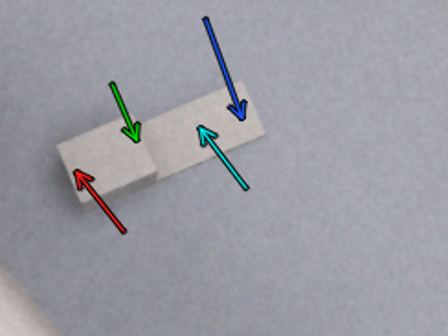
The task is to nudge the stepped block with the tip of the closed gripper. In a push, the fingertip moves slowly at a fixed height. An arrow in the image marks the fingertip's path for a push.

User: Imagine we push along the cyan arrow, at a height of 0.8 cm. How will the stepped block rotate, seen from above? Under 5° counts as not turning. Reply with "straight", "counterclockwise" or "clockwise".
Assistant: counterclockwise
